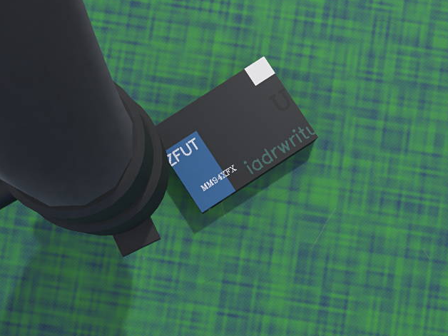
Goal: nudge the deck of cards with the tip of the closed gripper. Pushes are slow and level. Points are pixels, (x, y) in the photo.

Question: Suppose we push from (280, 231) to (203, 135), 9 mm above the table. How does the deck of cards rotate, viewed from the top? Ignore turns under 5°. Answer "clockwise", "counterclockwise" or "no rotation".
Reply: clockwise
